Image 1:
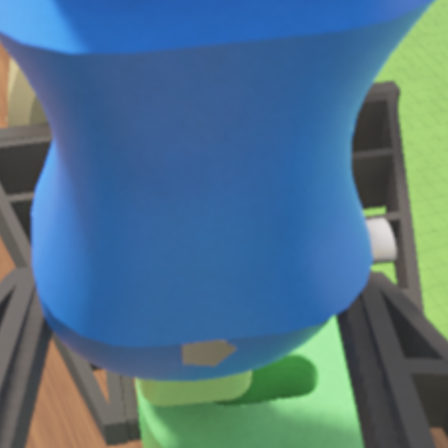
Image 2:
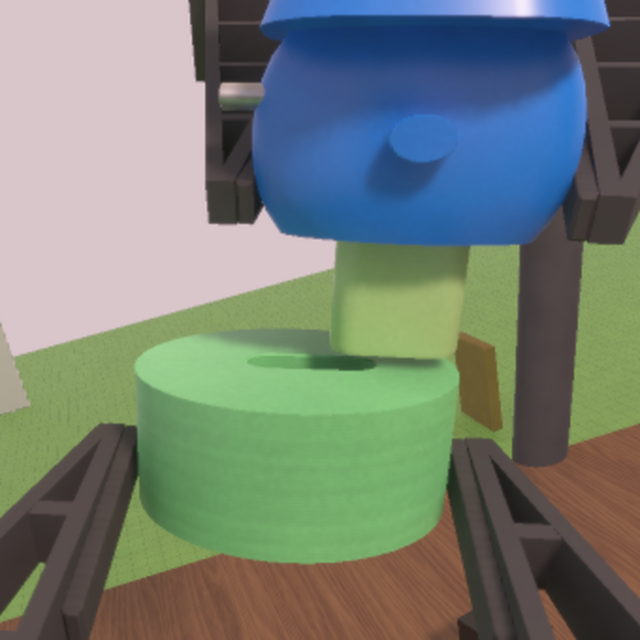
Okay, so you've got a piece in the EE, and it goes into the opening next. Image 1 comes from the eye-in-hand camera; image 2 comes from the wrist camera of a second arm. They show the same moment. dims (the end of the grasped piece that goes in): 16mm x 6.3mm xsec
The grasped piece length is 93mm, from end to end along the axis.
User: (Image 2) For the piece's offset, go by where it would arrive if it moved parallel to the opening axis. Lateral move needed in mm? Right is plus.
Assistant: -10.1 mm
